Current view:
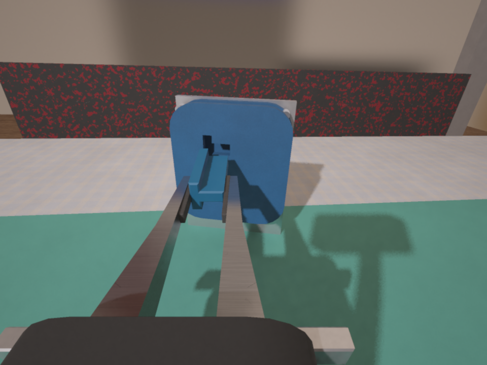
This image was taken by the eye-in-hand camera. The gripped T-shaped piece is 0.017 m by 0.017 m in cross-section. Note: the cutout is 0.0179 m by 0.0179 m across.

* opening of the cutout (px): (216, 149)
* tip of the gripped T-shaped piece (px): (214, 160)
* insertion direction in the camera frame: [0.13, -0.45, 0.88]
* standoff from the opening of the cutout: 8.2 mm
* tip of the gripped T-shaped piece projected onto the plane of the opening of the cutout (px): (217, 155)
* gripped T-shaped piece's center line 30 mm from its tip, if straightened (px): (201, 181)
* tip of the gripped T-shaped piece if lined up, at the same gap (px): (213, 153)

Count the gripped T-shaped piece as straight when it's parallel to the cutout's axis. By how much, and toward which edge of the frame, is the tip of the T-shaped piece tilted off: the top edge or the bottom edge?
7.1° toward the top edge

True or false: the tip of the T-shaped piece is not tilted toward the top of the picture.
False

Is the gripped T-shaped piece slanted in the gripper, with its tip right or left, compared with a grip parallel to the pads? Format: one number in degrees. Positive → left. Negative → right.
0.0

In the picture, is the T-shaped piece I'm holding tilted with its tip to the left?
Yes

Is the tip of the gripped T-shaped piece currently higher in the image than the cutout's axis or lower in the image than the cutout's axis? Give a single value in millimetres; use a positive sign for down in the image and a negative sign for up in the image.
4.4

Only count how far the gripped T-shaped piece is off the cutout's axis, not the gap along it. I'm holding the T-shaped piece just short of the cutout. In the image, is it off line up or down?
down
